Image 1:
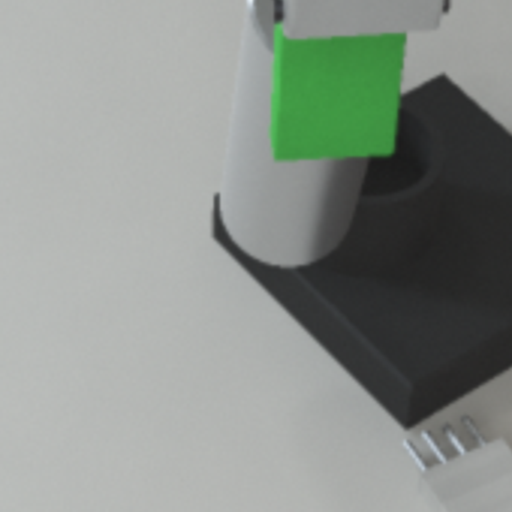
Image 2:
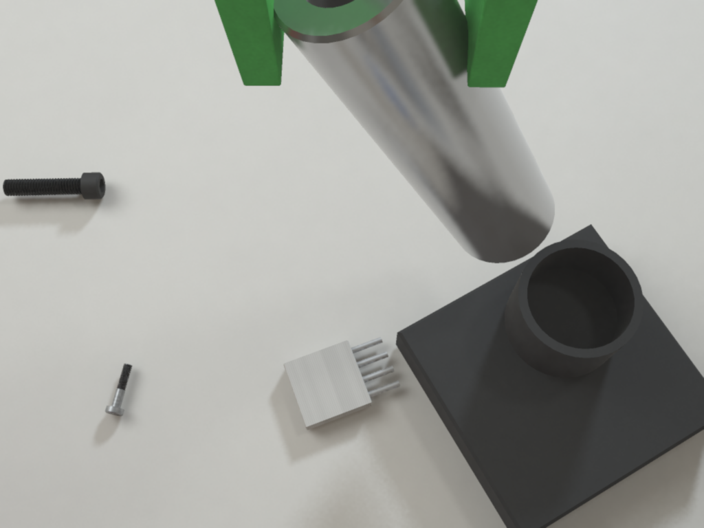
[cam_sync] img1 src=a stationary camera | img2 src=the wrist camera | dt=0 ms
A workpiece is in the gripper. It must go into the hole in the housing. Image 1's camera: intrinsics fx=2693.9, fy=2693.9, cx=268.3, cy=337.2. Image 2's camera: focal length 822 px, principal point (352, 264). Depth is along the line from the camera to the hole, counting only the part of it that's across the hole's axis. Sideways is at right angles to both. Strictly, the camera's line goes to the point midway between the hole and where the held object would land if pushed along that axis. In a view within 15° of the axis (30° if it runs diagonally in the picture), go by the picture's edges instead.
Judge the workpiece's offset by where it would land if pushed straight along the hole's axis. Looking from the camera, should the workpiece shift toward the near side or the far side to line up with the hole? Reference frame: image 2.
Near side
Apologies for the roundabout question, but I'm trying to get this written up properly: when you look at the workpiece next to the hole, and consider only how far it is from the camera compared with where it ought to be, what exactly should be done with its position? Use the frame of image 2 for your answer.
Move it closer to the camera
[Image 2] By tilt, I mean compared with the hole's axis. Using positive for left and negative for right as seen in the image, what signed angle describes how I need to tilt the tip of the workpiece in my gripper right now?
20°
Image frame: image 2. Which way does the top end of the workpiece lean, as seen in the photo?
Left
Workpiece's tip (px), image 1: (286, 202)
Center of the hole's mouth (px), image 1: (368, 147)
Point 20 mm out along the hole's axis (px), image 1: (374, 84)
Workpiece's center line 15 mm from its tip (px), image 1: (291, 178)
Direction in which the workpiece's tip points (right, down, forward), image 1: [-0.06, 0.29, 0.95]
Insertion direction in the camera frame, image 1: [-0.04, 0.64, 0.77]
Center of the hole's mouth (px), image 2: (580, 297)
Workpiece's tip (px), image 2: (502, 214)
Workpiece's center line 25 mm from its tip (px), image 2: (477, 175)
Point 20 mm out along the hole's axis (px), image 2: (599, 272)
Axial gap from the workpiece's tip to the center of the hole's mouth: 7.5 mm
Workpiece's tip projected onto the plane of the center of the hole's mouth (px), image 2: (498, 224)
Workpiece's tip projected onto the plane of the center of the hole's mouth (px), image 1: (285, 225)
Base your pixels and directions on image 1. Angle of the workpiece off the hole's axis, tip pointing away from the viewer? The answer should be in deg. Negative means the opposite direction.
+23
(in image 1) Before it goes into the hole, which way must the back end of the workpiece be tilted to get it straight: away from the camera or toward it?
The back end must be tilted 23° away from the camera.
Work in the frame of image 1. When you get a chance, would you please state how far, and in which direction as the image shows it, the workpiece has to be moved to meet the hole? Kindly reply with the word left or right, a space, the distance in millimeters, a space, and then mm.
right 17.1 mm
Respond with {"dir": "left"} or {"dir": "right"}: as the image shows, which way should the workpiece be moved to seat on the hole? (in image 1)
{"dir": "right"}
